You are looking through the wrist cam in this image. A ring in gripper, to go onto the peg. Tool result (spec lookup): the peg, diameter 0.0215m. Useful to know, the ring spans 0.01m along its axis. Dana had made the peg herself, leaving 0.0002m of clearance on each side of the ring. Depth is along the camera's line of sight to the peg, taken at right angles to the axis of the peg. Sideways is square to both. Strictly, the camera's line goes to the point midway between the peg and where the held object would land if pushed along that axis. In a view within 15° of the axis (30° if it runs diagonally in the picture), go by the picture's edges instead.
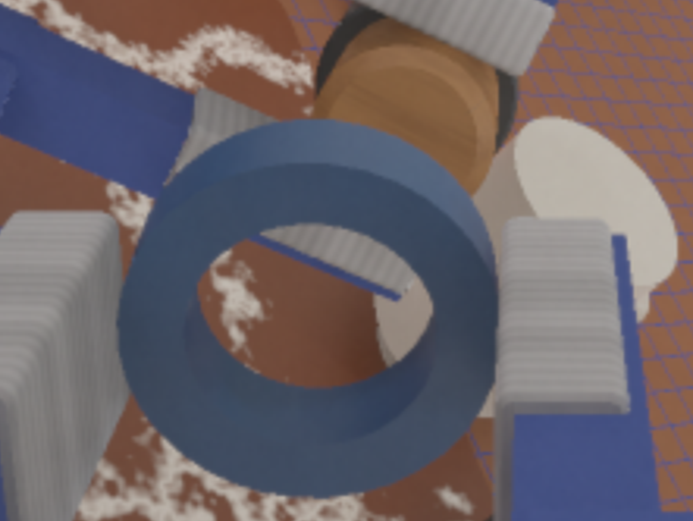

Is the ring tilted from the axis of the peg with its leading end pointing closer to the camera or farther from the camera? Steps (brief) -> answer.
If it were straight, the ring would be seen about 20° from end-on
It's seen about 28° from end-on
Its back end leans 28 - 20 = 8° farther from the camera, so its leading end points closer to the camera
So: closer
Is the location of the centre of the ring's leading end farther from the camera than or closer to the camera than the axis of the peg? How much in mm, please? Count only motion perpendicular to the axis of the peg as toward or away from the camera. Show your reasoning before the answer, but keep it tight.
Leading end at (317, 285), peg at (401, 141)
Gap along the axis ≈ 38.8 mm
Pushed straight on, it lands at (358, 177)
Its miss has a component of 48.1 px farther from the camera
Scale that way ≈ 8.44 px/mm
Offset = 48.1 / 8.44 = 5.7 mm
So: 5.7 mm farther
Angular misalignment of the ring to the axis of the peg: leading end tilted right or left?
left
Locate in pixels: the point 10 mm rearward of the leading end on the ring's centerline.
(311, 338)
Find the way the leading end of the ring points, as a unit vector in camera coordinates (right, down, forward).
[-0.08, -0.41, 0.91]
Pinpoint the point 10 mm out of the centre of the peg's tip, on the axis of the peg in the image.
(394, 163)
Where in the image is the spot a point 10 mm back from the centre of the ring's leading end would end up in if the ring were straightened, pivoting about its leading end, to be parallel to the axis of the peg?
(303, 321)
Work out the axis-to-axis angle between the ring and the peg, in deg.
10
